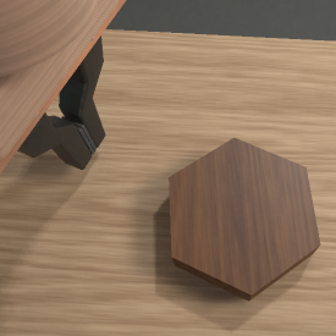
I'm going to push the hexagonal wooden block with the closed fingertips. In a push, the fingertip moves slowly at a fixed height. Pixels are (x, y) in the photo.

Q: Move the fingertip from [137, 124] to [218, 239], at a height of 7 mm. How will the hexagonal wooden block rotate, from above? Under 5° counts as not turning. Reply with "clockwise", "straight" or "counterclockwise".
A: counterclockwise
